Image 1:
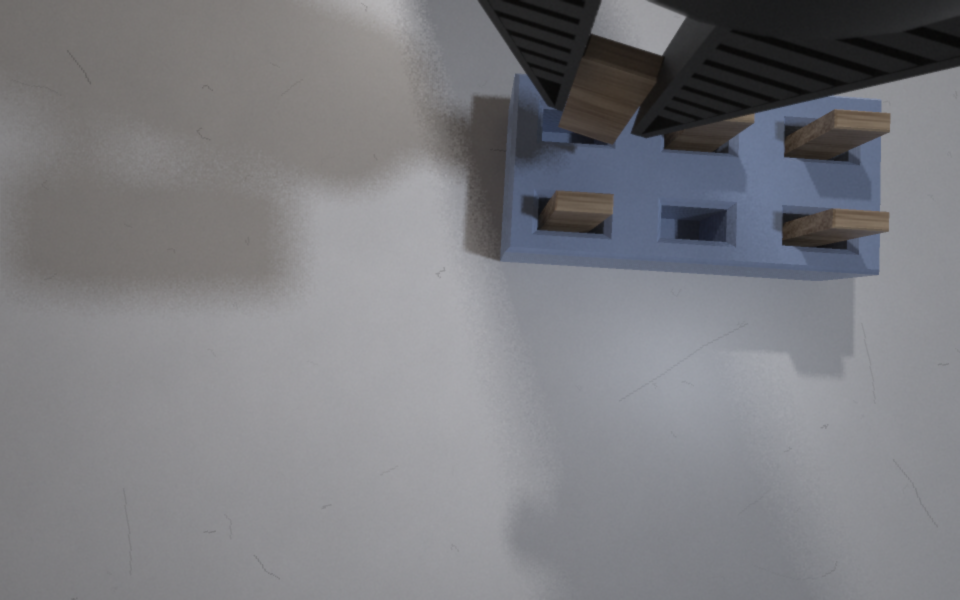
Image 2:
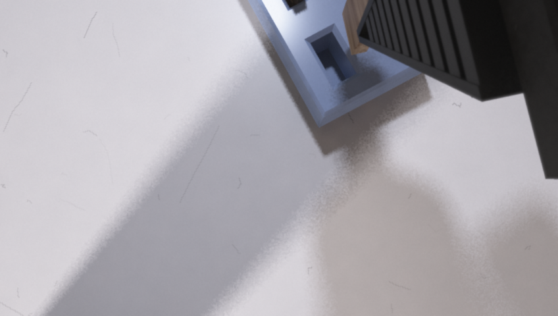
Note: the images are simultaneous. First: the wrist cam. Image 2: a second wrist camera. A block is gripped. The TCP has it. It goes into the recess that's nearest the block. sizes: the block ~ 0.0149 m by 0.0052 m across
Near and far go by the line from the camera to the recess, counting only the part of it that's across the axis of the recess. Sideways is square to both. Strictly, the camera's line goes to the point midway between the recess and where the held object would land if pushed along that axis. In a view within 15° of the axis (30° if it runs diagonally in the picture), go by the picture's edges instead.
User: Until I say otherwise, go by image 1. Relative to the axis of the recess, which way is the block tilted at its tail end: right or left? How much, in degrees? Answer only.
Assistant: Left, 3°
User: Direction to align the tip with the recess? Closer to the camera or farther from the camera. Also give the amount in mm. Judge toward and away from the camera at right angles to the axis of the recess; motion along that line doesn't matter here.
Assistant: Farther, 5.5 mm
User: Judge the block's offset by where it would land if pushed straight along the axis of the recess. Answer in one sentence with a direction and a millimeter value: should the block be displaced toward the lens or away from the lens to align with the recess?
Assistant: It should be displaced 5.5 mm away from the lens.
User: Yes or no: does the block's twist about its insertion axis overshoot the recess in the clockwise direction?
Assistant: Yes
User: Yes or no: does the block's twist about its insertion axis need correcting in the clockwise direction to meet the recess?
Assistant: No
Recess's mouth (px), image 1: (577, 124)
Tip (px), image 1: (588, 127)
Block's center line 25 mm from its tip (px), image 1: (621, 61)
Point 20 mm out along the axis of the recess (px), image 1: (600, 80)
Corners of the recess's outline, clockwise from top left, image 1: (544, 105), (611, 110), (609, 142), (542, 138)
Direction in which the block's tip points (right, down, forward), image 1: [0.03, 0.05, 1.00]
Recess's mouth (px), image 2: (333, 56)
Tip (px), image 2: (353, 33)
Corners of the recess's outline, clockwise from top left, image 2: (310, 40), (332, 29), (357, 71), (335, 83)
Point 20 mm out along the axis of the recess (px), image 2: (342, 26)
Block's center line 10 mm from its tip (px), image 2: (361, 17)
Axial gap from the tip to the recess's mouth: 10.4 mm
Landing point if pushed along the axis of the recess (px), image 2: (348, 47)
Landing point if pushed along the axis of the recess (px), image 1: (577, 145)
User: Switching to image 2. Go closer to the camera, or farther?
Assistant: Closer.
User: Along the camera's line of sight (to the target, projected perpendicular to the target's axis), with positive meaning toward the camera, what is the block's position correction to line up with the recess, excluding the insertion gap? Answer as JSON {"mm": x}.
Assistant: {"mm": 4.8}
